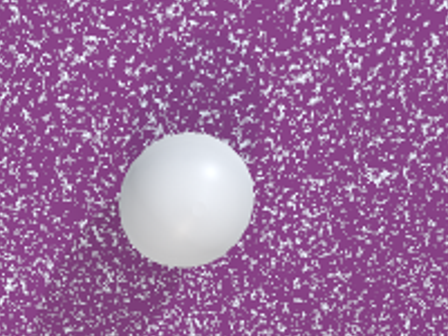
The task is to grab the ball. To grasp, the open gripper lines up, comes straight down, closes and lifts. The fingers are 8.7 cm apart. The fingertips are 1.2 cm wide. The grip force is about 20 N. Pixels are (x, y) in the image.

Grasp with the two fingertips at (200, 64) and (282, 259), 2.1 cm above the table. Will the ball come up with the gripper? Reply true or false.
false
